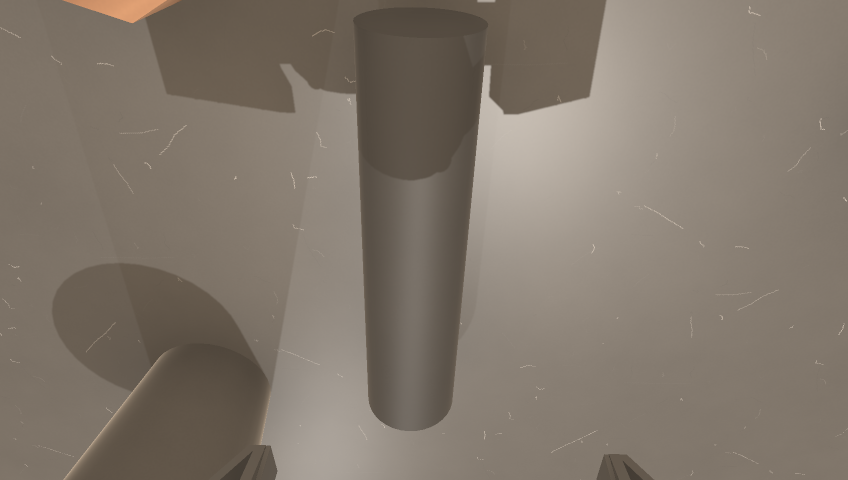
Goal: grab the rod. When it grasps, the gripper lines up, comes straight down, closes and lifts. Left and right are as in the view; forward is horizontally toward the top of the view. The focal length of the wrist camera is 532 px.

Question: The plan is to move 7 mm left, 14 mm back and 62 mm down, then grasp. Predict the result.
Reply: The fingers miss it, and close on air.
